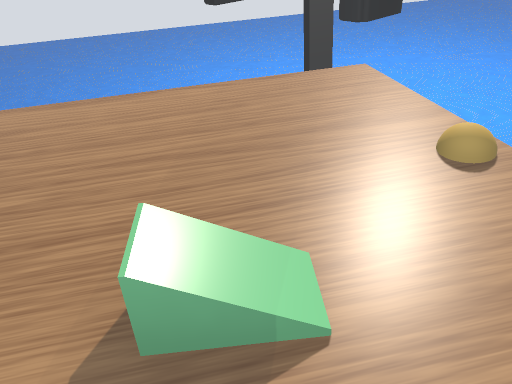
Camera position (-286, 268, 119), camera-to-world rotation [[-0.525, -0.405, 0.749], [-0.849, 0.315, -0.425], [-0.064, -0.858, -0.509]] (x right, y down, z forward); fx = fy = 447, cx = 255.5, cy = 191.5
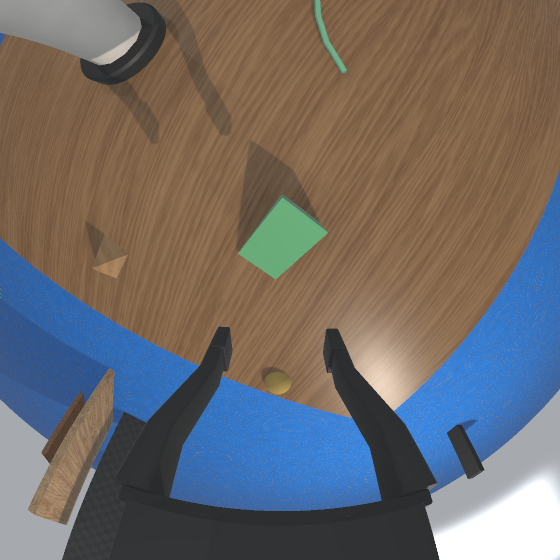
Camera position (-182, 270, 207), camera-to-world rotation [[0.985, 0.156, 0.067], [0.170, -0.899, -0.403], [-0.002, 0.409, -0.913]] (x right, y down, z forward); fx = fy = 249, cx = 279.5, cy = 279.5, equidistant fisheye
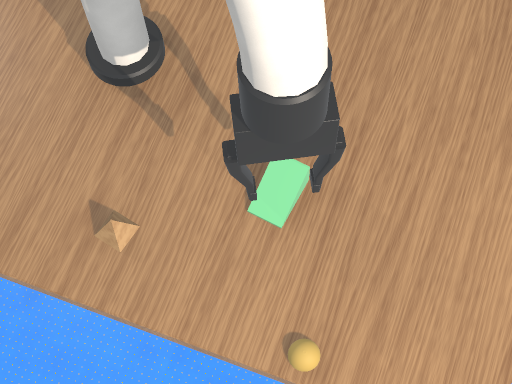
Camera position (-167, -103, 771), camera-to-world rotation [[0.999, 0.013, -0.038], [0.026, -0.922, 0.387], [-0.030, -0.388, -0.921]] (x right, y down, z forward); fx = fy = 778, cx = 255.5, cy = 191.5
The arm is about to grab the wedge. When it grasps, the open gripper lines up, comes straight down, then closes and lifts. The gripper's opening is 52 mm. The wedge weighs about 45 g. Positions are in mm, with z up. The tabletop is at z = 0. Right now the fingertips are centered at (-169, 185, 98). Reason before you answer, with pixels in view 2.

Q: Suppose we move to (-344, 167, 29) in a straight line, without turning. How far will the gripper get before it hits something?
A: Path of the gripper's tip: (277, 341) to (95, 274)
Height above the table: 98 mm to 29 mm
Nothing is in the way.
Answer: All the way
